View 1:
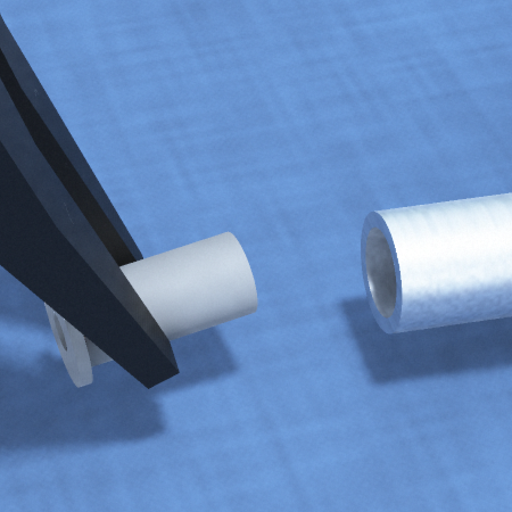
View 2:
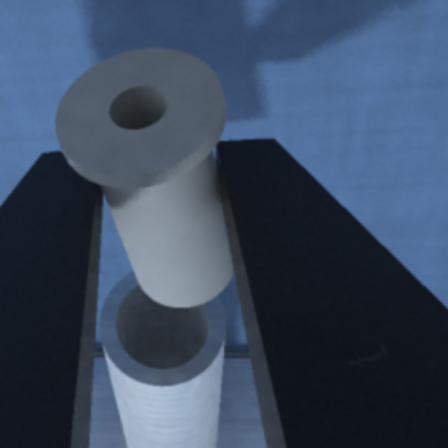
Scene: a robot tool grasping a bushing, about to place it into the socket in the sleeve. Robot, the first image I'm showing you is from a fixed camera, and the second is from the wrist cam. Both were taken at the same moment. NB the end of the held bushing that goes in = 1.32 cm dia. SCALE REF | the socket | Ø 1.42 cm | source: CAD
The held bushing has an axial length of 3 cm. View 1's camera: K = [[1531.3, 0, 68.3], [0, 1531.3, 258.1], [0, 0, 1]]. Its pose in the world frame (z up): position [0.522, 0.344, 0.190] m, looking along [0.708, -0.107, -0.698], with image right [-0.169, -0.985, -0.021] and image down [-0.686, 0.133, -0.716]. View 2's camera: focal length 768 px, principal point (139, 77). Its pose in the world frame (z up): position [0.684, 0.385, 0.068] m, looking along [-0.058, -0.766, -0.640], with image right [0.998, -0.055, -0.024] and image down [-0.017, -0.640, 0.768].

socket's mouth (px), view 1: (380, 272)
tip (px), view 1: (240, 272)
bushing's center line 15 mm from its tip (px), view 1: (149, 302)
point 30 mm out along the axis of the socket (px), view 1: (191, 298)
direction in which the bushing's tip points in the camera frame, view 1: [0.94, -0.30, 0.15]
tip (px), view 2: (185, 260)
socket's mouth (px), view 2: (162, 322)
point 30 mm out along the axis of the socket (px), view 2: (154, 224)
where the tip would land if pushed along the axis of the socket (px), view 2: (186, 325)
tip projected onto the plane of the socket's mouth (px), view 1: (373, 254)
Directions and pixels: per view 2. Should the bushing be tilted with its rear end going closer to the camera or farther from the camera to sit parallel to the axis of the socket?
closer
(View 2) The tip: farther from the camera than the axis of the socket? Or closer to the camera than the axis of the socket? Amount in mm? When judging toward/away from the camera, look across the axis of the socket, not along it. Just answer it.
1 mm closer
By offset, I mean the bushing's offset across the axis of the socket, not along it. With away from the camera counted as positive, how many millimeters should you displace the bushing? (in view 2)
1 mm
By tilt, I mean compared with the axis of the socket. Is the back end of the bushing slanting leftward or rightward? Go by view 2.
It slants leftward.
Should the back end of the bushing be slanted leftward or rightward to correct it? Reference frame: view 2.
It should be slanted rightward.
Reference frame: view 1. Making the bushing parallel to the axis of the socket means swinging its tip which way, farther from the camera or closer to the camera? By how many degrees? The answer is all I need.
2.1° closer
